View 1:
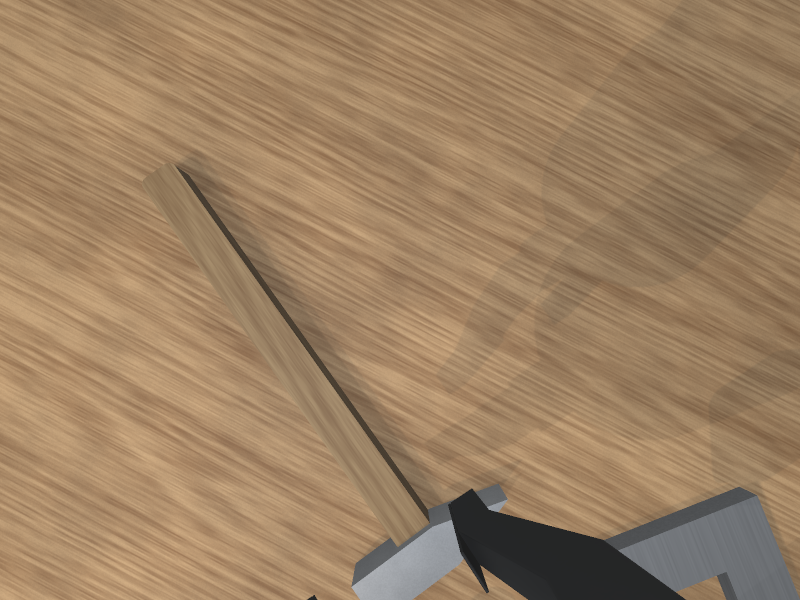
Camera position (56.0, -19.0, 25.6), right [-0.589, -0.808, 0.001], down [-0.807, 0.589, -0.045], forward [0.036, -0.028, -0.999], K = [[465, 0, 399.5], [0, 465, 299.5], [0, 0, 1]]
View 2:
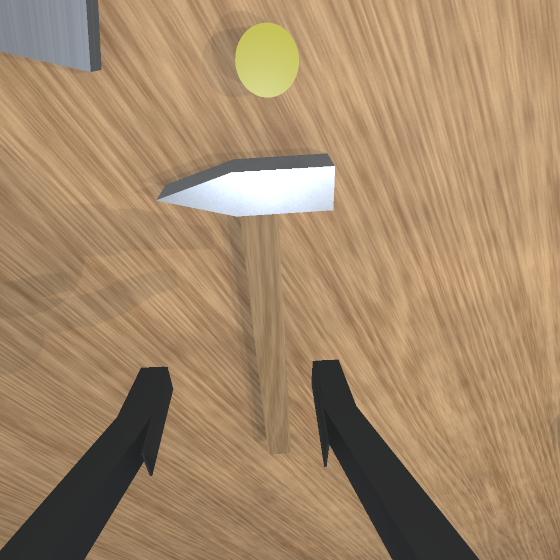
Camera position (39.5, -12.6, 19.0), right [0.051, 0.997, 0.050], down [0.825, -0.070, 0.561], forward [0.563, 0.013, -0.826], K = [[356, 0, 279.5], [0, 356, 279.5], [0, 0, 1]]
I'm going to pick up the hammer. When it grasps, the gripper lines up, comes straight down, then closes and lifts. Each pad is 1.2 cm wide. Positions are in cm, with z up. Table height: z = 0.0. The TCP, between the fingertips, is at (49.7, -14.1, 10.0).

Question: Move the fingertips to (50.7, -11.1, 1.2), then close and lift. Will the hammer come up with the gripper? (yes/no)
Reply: no

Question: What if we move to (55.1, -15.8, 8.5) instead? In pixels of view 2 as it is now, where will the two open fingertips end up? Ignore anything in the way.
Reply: (168, 429) and (274, 424)

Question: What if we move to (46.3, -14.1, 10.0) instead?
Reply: (146, 304) and (311, 299)

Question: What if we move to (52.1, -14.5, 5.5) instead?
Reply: (190, 339) and (292, 335)

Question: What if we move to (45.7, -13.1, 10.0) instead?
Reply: (173, 285) and (343, 280)
